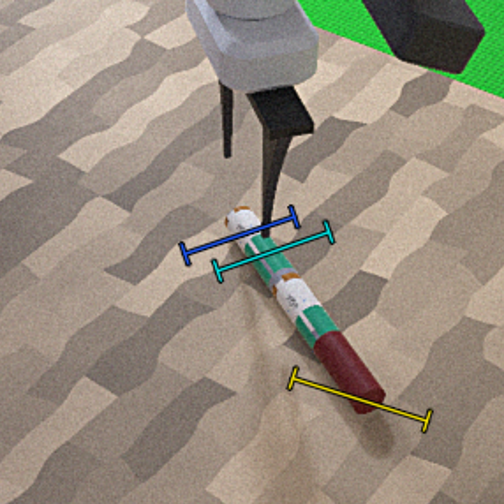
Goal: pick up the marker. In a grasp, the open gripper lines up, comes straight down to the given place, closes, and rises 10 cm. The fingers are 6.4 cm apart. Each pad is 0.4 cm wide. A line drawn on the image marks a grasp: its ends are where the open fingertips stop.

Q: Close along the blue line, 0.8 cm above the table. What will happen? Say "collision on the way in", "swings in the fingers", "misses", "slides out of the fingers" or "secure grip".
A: secure grip
